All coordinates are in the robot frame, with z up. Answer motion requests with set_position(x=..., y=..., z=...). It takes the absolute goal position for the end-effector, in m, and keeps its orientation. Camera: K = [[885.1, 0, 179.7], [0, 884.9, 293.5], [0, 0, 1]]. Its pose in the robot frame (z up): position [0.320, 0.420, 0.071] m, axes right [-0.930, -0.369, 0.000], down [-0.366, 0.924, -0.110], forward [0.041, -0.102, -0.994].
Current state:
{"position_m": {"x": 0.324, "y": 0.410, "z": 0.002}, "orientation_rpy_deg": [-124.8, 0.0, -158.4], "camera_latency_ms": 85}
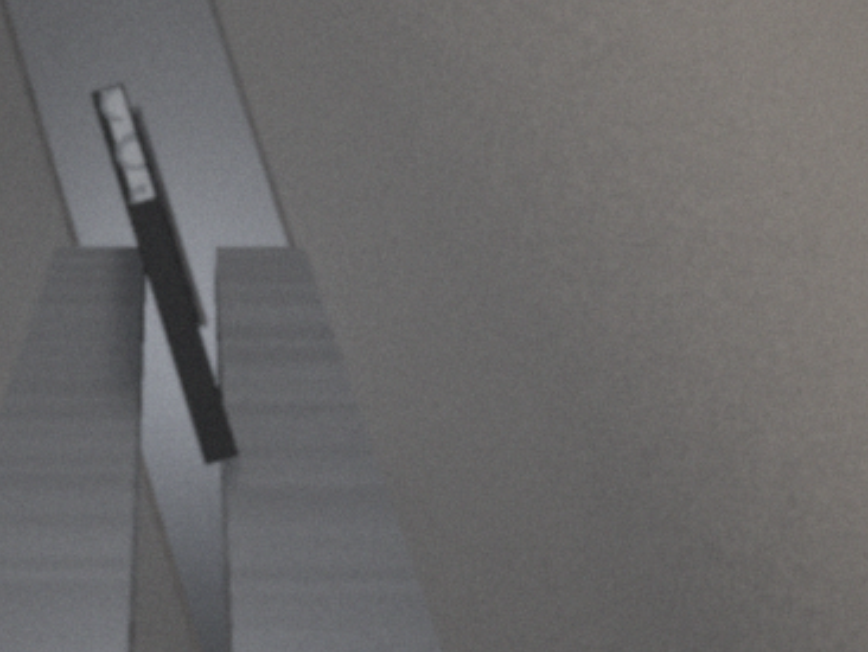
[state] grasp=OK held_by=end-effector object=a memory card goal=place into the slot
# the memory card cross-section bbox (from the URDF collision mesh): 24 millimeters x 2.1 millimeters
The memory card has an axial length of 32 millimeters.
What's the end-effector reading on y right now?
0.410
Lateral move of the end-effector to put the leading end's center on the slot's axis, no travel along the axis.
set_position(x=0.330, y=0.400, z=0.002)
